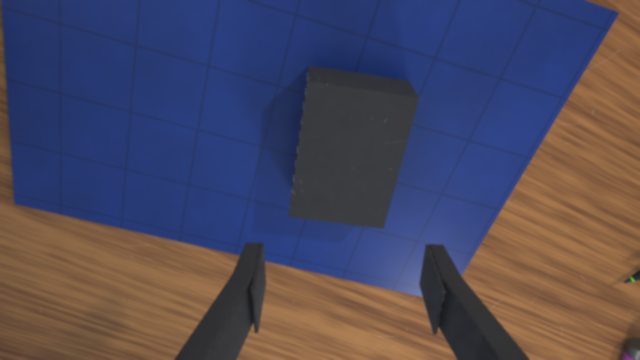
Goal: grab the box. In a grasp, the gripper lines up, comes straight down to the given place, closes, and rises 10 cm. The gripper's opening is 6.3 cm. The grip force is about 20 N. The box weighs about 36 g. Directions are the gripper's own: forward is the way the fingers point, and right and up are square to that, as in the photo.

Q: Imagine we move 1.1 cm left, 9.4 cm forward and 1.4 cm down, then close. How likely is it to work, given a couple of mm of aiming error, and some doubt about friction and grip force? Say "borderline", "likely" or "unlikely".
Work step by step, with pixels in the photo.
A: Open fingertips: [266, 178] and [369, 179]
Their height above the table: 1.3 cm
Way in: a finger hits the box at [376, 178].
Answer: unlikely
